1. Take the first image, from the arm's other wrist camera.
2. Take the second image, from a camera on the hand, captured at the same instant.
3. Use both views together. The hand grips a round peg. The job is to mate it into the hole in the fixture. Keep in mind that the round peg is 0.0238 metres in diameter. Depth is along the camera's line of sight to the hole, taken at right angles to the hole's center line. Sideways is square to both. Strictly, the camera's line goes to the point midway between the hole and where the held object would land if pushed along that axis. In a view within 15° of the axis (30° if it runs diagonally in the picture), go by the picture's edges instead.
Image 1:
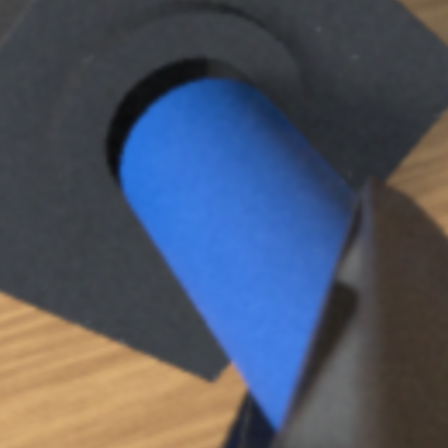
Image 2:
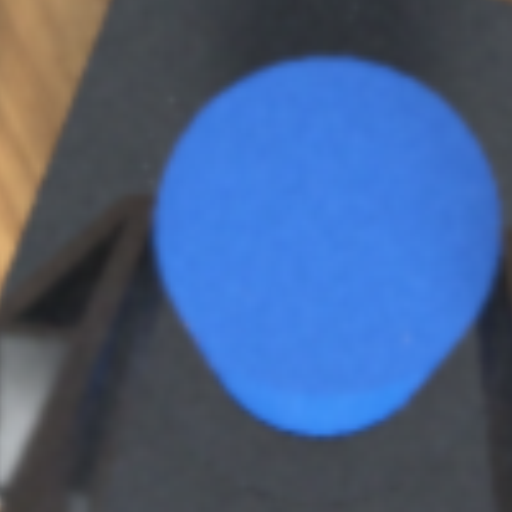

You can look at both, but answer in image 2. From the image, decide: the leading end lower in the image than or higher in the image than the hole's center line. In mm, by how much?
0 mm
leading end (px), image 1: (203, 158)
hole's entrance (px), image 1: (186, 136)
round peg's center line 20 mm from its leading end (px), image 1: (264, 236)
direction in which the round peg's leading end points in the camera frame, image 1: [-0.42, -0.58, 0.70]
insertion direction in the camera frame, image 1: [-0.42, -0.58, 0.69]
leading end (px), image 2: (321, 313)
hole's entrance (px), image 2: (320, 321)
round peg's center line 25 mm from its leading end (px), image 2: (323, 277)
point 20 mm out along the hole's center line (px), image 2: (322, 295)
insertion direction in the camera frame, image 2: [0.03, 0.15, 0.99]
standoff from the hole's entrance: 6 mm
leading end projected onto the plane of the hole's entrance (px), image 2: (320, 321)
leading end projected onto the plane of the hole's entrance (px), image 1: (186, 136)
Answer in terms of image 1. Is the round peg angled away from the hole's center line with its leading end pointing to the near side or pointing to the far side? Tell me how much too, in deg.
0°
